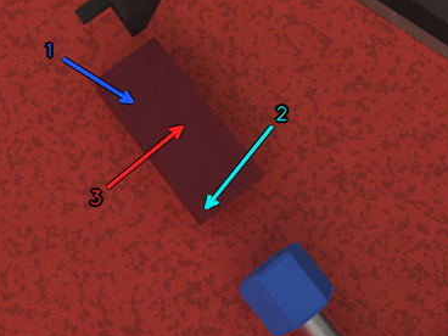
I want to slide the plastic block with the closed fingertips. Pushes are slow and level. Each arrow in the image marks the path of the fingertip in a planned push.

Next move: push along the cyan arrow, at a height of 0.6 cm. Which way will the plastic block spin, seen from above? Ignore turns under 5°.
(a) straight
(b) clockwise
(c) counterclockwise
b

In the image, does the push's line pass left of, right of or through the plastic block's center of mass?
Right of it

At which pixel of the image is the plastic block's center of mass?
[177, 132]

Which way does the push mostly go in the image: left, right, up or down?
down

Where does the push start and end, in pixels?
From [271, 127] to [206, 206]
